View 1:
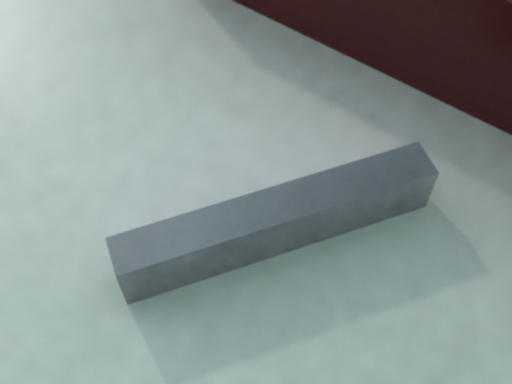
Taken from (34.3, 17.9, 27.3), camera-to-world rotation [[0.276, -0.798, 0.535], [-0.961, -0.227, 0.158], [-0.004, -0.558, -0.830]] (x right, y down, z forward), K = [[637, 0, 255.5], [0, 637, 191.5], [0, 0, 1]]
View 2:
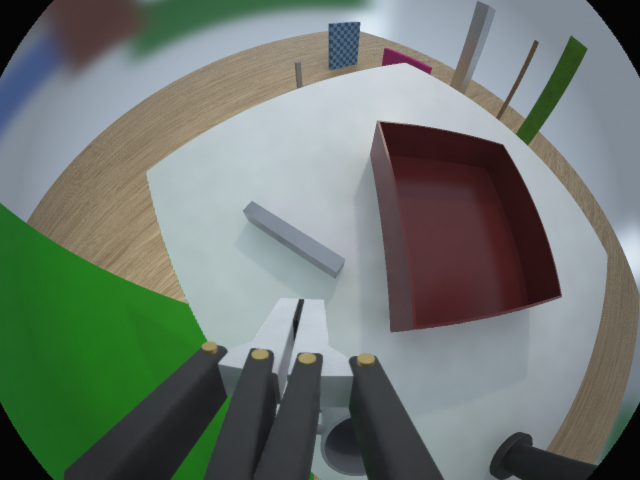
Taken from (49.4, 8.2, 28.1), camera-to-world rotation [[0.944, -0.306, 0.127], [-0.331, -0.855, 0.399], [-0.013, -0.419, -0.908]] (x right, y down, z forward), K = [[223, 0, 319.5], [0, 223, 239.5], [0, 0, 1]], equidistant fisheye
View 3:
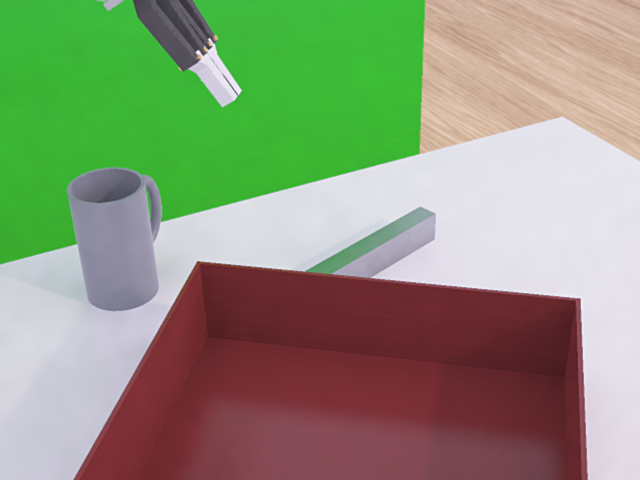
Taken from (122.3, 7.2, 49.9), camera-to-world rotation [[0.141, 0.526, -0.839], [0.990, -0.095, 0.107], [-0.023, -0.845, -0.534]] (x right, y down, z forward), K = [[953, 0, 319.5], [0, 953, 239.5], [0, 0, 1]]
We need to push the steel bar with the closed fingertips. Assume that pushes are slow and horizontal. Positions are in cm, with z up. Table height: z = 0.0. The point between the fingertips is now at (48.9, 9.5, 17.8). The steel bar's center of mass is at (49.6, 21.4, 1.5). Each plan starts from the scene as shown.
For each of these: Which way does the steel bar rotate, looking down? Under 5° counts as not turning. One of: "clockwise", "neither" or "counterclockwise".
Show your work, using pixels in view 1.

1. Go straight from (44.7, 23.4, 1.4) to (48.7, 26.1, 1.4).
Center of mass: (276, 221)
Path: (204, 305) to (177, 216)
Looking along the push, its line passes 4.4 cm left of the center of mass.
Pushing on the left turns it clockwise.
Answer: clockwise

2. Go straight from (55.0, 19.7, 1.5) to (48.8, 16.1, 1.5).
Center of mass: (276, 221)
Path: (336, 142) to (384, 262)
Looking along the push, its line passes 4.2 cm left of the center of mass.
Pushing on the left turns it clockwise.
Answer: clockwise
